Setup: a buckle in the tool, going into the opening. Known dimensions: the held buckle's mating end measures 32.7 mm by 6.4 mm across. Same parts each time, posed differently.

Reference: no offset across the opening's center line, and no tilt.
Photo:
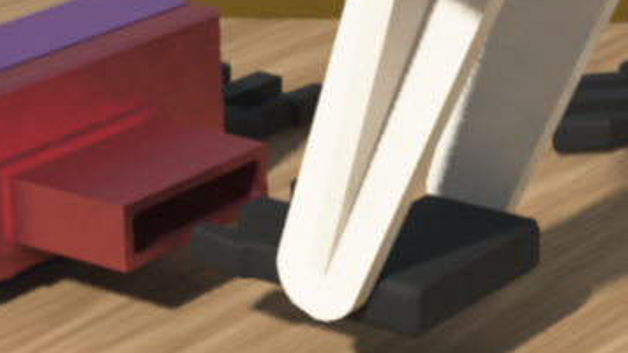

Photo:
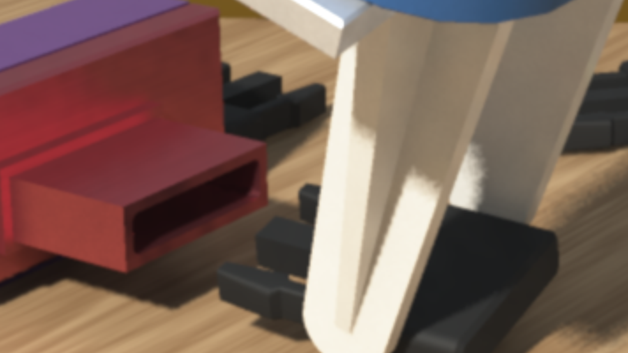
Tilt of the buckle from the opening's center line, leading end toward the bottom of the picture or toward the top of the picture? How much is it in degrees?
0.8° up
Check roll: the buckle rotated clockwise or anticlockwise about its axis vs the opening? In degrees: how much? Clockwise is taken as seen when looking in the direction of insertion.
12.0° anticlockwise
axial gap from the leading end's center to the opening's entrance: 12 mm

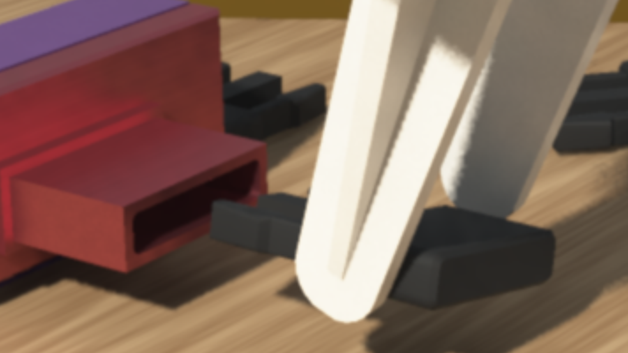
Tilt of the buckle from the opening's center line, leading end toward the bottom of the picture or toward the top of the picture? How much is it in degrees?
0.0°
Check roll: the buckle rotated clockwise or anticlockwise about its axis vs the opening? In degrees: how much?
11.8° clockwise
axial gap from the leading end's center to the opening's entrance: 11 mm

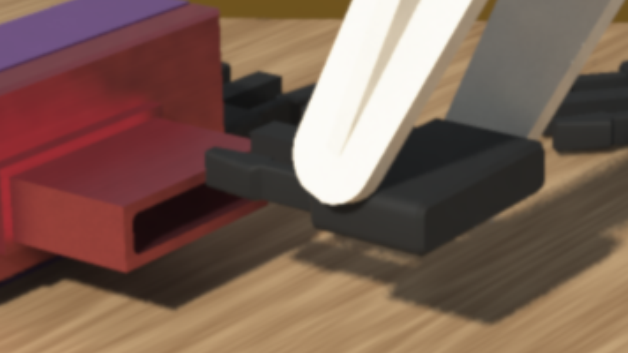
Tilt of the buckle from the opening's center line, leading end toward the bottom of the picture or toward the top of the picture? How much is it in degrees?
0.4° up
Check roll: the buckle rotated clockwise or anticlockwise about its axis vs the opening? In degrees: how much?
1.2° anticlockwise
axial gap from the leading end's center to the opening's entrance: 5 mm
